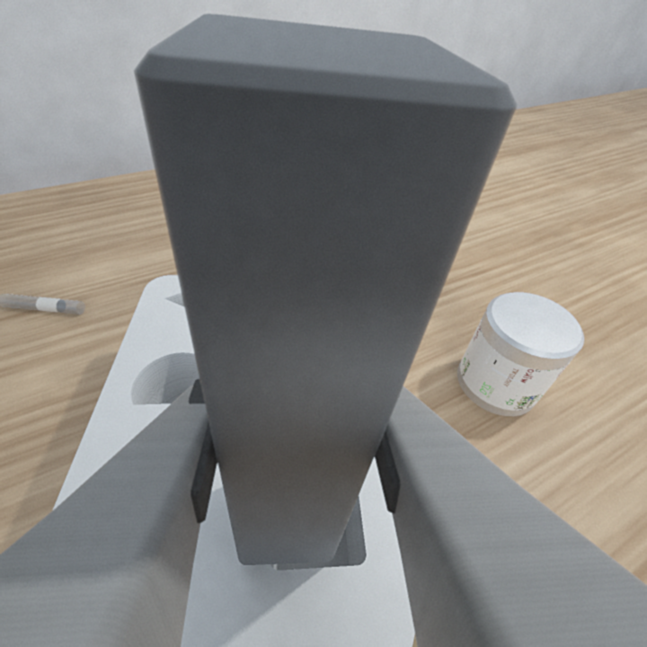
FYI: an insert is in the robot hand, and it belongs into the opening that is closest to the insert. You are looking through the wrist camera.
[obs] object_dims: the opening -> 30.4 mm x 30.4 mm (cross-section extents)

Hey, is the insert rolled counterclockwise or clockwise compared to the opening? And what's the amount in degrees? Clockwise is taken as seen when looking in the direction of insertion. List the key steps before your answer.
Across its tip, its midline runs from [245, 513] to [327, 511]
Matched to the opening, that would run from [245, 513] to [327, 511]
So it's rolled about 0°
So: 0°
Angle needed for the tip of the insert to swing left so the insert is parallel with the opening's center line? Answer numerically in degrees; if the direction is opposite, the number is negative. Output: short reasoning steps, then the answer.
Tip at [287, 512]
50 mm back along its center line: [293, 435]
If it were straight, that would be at [281, 440]
The difference has a component of 11.6 px right
At about 4.25 px/mm, that's 11.6 / 4.25 = 2.7 mm
Its upper end leans asin(2.7 / 50) = 3° that way, so its tip points left
So: -3
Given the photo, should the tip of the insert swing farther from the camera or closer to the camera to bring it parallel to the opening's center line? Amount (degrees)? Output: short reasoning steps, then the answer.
If it were straight, the insert would be seen about 18° from end-on
It's seen about 19° from end-on
Its upper end leans 19 - 18 = 1° farther from the camera, so its tip points closer to the camera
So: Farther, 1°
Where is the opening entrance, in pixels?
[316, 514]
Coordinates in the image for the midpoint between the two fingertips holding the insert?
[295, 389]
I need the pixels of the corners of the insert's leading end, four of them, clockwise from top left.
[248, 472], [324, 471], [331, 558], [241, 562]
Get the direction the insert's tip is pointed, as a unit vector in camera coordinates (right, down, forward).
[-0.09, 0.72, 0.69]
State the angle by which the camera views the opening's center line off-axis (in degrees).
17°
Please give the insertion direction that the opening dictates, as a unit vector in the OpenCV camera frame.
[-0.03, 0.70, 0.71]
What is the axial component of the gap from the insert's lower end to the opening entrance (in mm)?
2.1 mm
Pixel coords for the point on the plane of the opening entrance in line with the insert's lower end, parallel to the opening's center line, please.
[287, 514]
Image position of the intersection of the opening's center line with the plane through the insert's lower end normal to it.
[316, 512]
